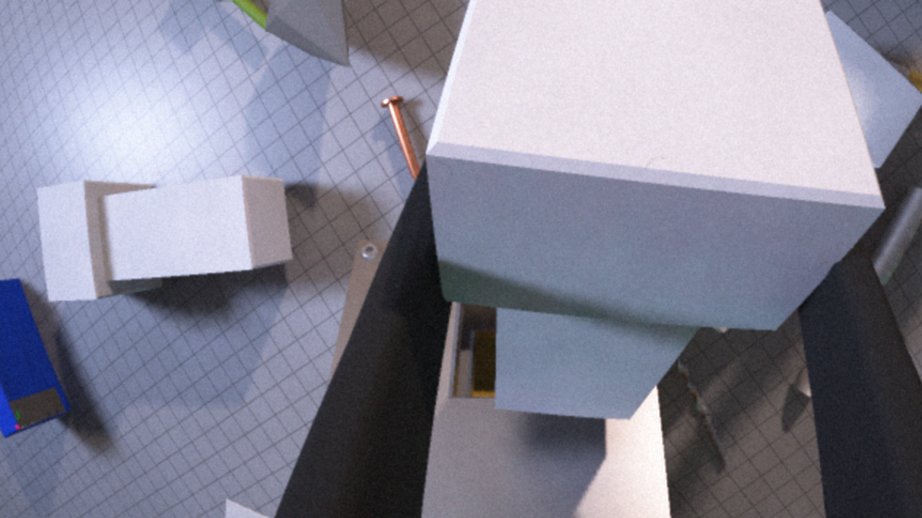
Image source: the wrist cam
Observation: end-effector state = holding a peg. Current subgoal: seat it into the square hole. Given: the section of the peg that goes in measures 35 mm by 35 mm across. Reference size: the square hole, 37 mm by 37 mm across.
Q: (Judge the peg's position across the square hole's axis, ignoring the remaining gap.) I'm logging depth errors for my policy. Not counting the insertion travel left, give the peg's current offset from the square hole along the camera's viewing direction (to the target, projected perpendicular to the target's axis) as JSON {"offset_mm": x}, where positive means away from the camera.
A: {"offset_mm": -16.8}
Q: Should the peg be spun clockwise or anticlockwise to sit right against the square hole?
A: anticlockwise
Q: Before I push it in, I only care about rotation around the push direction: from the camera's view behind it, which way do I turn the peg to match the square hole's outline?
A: Counterclockwise
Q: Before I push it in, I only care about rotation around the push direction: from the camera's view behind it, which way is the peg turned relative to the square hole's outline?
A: Clockwise
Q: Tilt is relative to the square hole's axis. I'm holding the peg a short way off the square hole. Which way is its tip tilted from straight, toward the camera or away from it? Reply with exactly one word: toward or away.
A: away
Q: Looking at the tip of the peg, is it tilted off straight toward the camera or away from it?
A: Away
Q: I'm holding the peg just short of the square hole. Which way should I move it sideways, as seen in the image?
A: Left.
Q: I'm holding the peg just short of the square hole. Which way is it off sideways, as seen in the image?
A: Right.
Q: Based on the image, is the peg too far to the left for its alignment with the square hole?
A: No
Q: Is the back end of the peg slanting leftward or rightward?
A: It slants rightward.
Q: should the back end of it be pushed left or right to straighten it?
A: left
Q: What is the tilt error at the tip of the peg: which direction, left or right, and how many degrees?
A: Left, 7°
